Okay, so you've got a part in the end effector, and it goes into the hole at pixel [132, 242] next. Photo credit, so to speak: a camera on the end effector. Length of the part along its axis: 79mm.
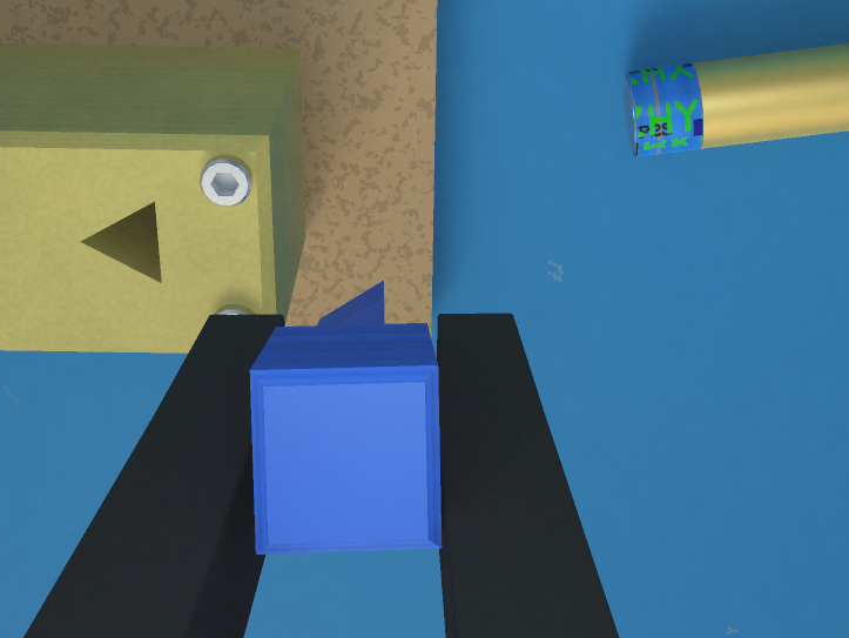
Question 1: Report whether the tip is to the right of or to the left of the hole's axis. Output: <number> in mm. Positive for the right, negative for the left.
32
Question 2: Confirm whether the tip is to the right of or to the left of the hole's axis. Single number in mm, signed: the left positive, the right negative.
-32
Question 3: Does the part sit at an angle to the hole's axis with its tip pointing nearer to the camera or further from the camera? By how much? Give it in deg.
Further, 20 deg
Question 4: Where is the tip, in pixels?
[363, 317]
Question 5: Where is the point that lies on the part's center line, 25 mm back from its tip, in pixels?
[359, 346]
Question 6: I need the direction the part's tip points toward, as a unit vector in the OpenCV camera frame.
[-0.05, -0.09, 1.00]
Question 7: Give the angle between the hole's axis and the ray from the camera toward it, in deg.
28 deg
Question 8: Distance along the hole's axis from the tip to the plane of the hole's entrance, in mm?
7 mm
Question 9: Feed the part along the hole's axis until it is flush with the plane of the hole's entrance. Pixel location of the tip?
[365, 293]
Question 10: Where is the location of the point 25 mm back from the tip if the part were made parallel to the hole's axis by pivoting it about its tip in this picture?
[351, 420]
